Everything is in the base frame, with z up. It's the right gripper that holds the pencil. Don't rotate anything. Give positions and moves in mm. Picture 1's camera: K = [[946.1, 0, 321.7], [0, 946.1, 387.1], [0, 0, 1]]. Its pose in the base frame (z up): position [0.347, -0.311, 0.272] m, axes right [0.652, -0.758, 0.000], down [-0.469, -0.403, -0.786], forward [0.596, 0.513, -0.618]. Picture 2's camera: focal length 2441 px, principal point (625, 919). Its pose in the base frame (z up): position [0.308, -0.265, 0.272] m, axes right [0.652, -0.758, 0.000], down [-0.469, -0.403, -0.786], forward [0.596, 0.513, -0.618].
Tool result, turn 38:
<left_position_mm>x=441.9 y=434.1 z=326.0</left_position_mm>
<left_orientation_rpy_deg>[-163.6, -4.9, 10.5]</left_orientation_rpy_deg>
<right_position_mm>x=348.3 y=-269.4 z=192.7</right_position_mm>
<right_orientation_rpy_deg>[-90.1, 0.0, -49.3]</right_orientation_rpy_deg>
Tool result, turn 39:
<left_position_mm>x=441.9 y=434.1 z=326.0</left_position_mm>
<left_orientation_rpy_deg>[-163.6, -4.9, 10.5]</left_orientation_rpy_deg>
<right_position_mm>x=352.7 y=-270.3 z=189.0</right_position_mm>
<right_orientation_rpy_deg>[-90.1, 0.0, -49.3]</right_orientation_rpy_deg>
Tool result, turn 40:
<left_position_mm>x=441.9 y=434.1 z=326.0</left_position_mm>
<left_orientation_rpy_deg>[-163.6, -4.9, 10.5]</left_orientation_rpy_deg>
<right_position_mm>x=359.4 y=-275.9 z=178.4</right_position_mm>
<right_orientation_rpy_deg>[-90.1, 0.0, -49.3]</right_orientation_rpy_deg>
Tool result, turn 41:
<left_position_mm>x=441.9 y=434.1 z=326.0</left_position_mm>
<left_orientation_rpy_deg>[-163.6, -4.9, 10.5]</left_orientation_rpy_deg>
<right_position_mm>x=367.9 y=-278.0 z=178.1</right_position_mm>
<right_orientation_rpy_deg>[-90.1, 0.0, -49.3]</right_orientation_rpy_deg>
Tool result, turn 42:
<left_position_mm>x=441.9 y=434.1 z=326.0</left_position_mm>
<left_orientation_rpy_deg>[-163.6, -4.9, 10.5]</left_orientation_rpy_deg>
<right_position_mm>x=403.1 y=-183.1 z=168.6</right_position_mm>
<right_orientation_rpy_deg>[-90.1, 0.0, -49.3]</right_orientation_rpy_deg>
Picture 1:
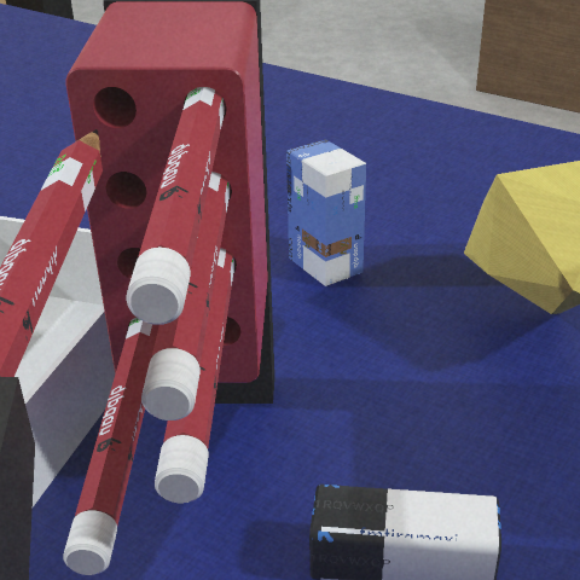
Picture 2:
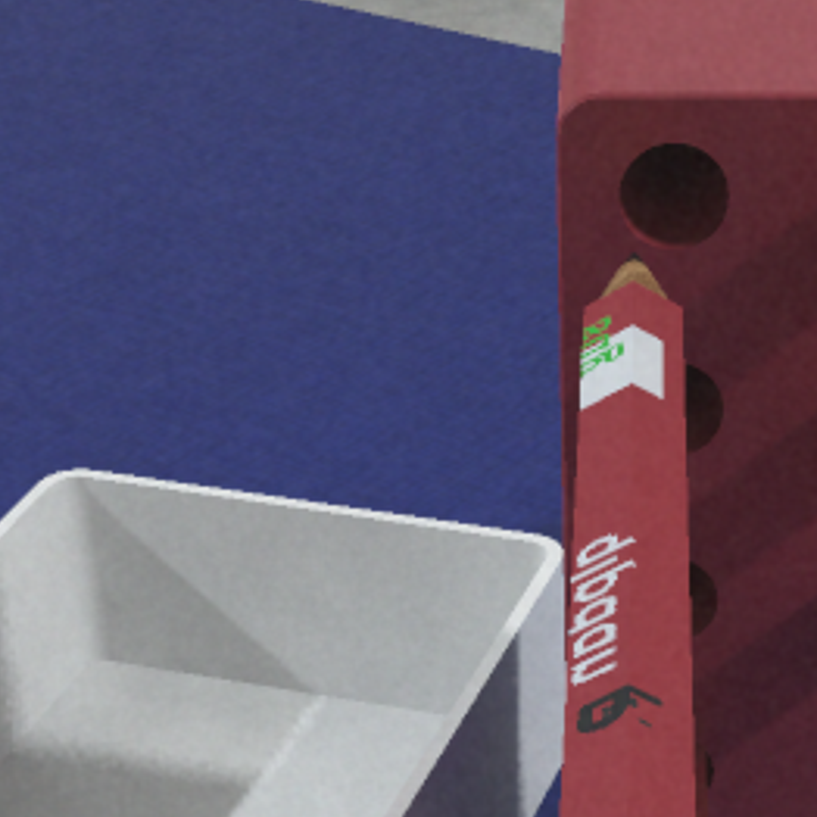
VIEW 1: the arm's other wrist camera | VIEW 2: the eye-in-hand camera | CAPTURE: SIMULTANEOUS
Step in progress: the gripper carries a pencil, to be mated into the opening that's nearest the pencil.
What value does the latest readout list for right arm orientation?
[-90.1, 0.0, -49.3]
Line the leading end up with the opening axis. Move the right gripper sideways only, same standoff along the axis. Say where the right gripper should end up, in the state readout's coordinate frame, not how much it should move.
x=405.8 y=-186.2 z=172.3
